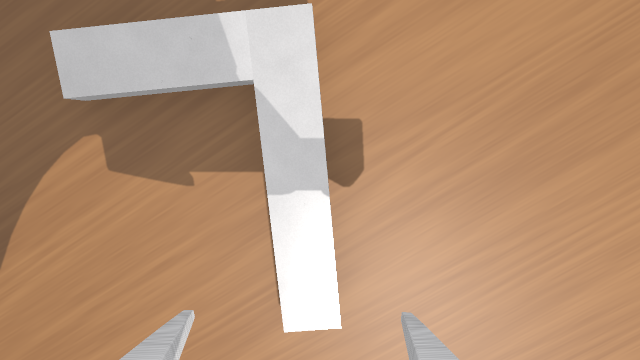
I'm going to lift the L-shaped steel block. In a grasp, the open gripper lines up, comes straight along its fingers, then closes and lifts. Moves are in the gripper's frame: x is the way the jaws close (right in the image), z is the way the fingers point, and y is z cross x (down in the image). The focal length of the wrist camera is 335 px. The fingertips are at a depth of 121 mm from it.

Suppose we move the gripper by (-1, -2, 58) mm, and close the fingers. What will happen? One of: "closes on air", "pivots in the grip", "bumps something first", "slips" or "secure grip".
pivots in the grip

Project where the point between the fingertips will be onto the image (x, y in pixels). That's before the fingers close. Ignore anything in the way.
(304, 224)

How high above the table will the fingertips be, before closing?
7 mm
